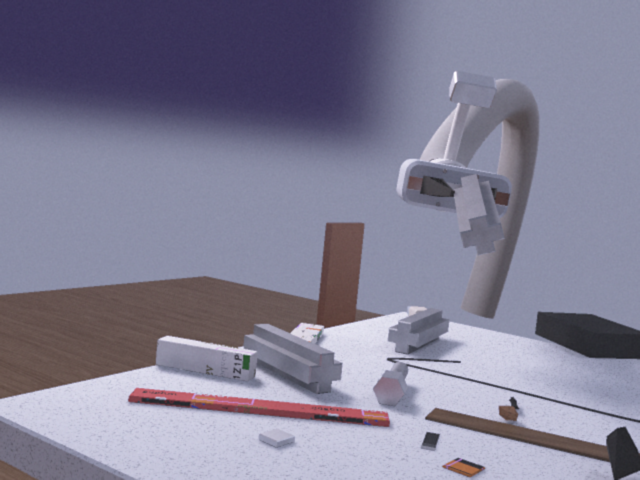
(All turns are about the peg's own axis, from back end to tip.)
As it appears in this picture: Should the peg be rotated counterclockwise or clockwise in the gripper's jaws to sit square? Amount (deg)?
Clockwise, 27 degrees
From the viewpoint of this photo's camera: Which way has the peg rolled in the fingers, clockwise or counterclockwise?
Counterclockwise
